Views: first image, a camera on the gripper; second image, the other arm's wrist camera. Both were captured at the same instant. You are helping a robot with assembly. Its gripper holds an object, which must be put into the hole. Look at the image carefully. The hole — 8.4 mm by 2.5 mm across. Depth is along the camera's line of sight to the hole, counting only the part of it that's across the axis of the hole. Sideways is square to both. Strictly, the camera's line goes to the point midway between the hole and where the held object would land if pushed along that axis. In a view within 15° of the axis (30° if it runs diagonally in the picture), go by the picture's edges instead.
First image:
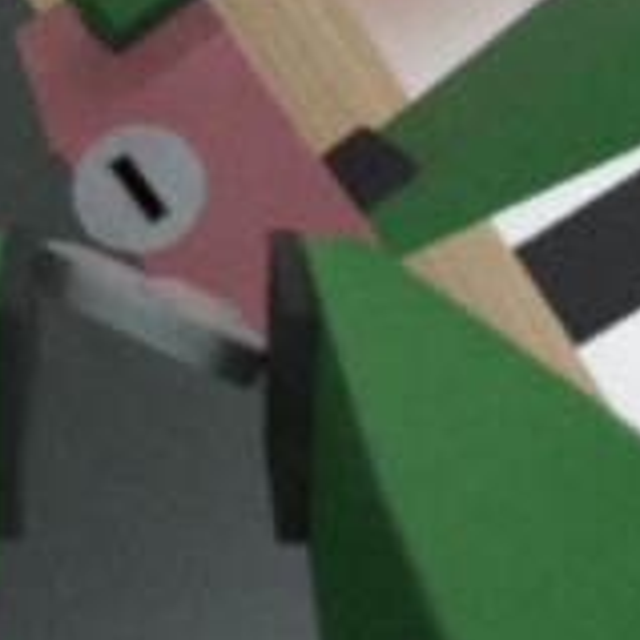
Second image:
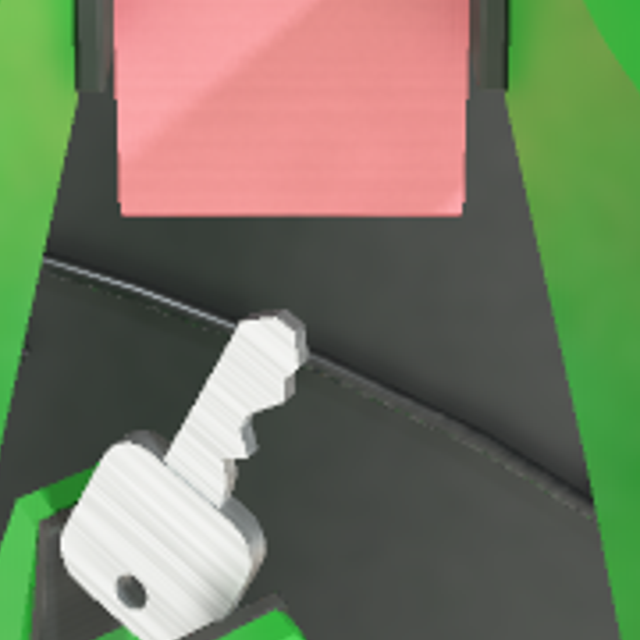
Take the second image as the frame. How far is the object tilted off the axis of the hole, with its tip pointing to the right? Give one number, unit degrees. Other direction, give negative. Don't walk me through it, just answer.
25
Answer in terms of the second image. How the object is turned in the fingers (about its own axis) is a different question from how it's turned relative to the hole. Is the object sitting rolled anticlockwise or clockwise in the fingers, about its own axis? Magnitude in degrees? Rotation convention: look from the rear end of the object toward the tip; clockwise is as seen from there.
Clockwise, 25°
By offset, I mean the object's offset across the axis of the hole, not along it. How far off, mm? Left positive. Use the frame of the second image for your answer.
-6.0 mm
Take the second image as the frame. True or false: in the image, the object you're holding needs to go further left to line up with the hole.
True
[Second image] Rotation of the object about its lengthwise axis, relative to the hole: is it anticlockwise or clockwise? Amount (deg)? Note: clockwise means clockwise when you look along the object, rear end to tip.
Anticlockwise, 30°
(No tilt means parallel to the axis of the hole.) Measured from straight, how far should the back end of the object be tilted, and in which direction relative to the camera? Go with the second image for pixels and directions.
3°, toward the camera
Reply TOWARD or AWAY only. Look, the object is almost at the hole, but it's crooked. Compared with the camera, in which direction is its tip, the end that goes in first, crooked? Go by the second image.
TOWARD
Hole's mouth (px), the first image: (139, 188)
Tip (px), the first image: (207, 305)
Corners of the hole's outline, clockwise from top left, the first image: (106, 165), (126, 151), (170, 212), (151, 225)
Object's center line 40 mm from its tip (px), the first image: (143, 315)
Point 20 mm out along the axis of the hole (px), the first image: (165, 249)
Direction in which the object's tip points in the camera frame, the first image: [0.15, 0.06, 0.99]
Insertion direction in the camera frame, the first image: [-0.13, -0.27, 0.95]
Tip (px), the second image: (289, 320)
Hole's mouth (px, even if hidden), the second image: (227, 117)
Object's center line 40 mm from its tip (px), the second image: (132, 595)
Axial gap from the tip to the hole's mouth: 23.1 mm
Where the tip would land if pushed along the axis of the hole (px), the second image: (289, 118)
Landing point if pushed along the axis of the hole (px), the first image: (173, 230)
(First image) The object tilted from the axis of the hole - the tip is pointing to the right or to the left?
Right
